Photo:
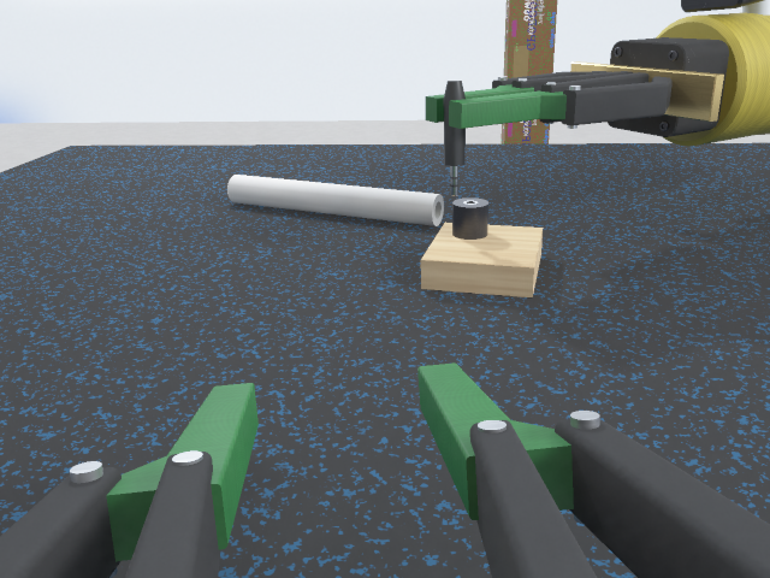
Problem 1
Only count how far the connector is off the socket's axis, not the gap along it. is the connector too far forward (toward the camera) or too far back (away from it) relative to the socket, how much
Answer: too far forward, 5 mm
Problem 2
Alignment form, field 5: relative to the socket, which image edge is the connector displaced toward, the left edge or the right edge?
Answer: Left edge
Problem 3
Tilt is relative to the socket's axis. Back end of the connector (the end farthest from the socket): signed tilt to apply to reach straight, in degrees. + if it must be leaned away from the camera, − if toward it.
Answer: -4°
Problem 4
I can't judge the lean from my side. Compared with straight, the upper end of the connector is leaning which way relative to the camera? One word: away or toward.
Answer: away
